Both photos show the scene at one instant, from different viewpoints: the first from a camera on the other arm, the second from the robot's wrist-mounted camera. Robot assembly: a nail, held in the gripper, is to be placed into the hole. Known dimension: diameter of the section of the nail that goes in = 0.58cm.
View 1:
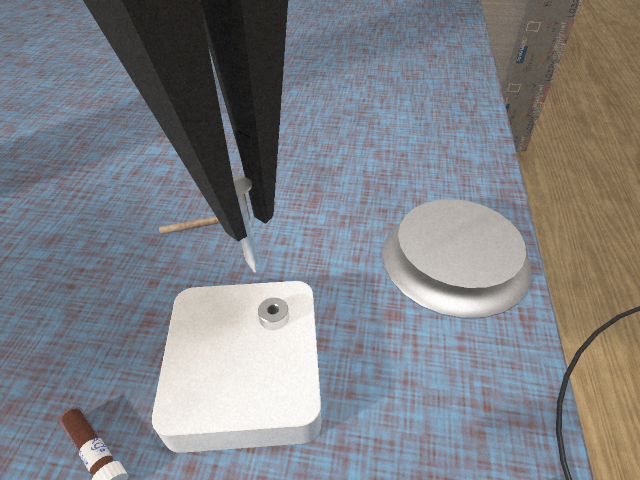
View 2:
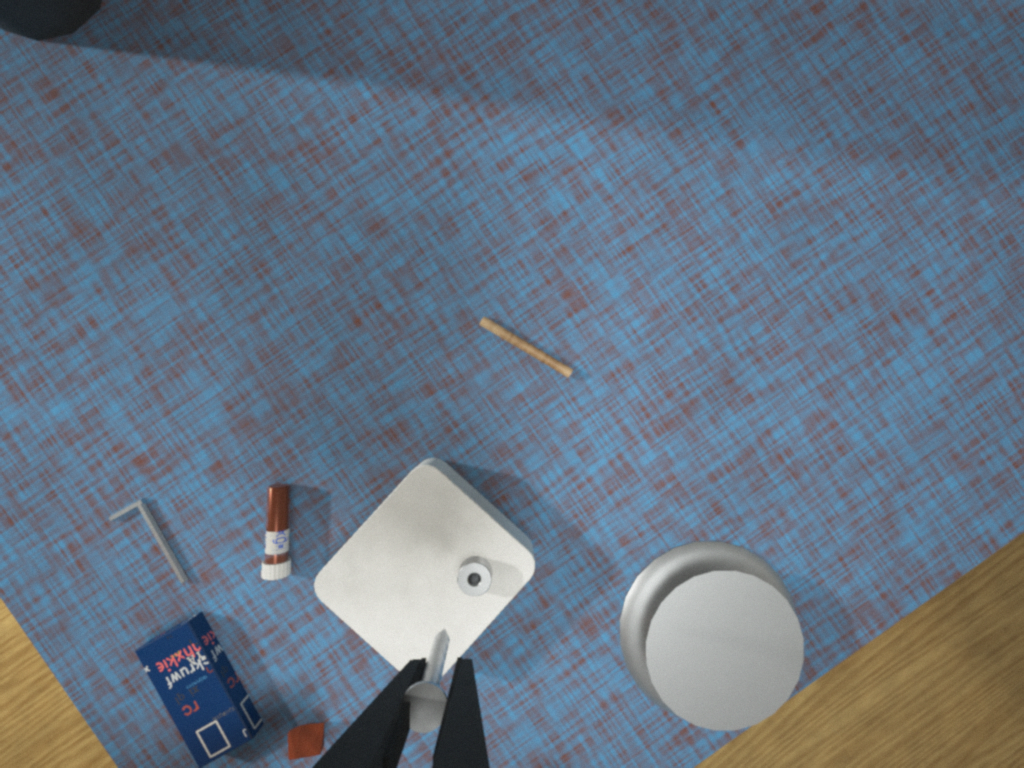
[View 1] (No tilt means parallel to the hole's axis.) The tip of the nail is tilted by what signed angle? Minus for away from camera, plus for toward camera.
+5°

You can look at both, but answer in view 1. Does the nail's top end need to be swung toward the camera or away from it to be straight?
The top end needs to be swung toward the camera.

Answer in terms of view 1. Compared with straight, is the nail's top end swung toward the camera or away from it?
The top end is swung away from the camera.

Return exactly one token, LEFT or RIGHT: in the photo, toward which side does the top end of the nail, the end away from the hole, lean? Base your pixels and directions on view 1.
LEFT

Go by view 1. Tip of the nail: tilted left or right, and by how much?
Right by 2°

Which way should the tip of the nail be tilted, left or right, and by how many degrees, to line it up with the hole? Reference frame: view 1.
Left, 2 degrees

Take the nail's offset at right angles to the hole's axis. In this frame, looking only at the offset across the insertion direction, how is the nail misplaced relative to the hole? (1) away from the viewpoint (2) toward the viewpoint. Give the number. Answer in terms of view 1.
2

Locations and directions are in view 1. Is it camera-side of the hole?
Yes.

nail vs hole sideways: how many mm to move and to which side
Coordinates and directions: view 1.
5.8 mm, right
